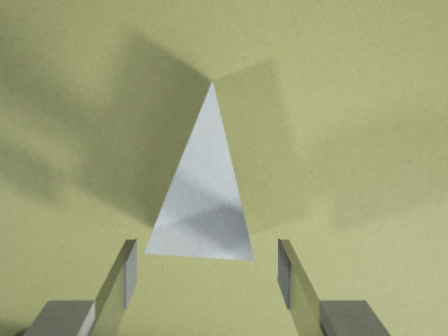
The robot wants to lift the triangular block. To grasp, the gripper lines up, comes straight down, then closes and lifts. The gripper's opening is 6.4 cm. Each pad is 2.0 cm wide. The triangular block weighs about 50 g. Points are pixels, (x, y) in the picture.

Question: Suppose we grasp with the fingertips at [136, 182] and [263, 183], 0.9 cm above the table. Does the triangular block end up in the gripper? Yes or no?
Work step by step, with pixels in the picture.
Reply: Way in: clear.
The fingers overlap it by 1.8 cm from their tips.
Width at the pads: 3.8 cm
Once gripped, the pads press on it about 15° from head-on.
Weight: about 50 g
Center of mass: [204, 190], 0.2 cm horizontally from the middle of where it's gripped
The pads can hold that.
Answer: Yes
